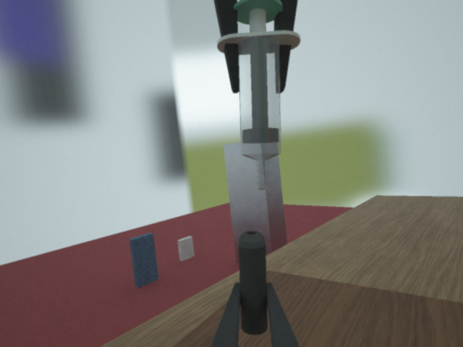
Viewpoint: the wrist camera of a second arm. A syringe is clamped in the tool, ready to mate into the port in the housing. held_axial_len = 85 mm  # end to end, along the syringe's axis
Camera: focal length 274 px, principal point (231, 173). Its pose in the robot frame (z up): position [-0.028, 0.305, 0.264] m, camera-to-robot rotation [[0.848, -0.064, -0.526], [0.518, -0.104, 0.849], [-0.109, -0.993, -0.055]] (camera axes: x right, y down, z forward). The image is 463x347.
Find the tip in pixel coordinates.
(261, 189)
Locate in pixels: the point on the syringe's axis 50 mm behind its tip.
(259, 84)
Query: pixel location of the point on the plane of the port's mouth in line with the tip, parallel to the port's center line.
(263, 241)
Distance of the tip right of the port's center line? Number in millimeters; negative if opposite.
+6
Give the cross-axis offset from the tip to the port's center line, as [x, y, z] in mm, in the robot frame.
[-12.2, 10.9, 0.3]
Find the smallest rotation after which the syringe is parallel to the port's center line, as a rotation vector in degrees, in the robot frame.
[0, 0, 0]
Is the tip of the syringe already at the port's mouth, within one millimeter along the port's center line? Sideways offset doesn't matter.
No
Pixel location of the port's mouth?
(251, 233)
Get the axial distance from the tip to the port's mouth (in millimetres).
26 mm
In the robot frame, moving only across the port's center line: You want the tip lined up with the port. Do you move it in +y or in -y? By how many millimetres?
+y, 11 mm
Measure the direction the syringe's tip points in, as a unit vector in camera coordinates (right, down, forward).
[0.03, 1.00, 0.05]
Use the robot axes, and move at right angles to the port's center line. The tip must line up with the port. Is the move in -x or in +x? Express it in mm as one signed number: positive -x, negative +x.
+12
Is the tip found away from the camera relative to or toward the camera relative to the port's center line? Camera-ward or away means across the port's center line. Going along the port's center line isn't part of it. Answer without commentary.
Toward
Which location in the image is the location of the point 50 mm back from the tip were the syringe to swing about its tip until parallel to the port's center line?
(259, 84)
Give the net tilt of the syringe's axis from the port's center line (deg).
0°
